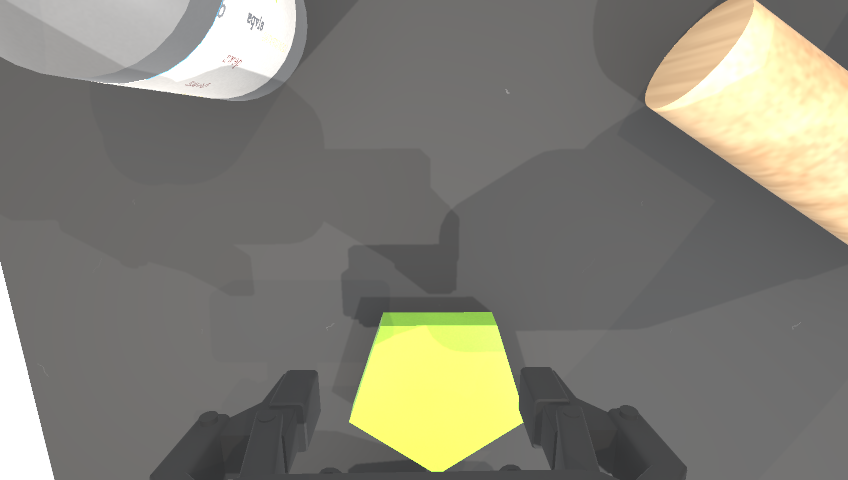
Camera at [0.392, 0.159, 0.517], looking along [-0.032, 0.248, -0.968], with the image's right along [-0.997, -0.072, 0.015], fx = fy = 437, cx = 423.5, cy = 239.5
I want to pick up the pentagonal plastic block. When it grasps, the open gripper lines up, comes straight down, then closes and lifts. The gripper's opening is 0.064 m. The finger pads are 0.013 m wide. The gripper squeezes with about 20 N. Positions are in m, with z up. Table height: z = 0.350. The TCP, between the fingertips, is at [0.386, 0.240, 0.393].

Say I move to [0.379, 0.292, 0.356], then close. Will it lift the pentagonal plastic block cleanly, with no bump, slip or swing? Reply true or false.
false

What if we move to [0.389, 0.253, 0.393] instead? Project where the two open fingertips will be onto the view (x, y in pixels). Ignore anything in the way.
[310, 425] and [505, 422]

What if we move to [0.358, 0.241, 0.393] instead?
[407, 397] and [605, 394]

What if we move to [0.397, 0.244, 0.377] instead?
[296, 372] and [476, 369]

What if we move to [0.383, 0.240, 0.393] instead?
[327, 392] and [526, 389]

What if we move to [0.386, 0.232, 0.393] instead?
[320, 367] and [522, 365]
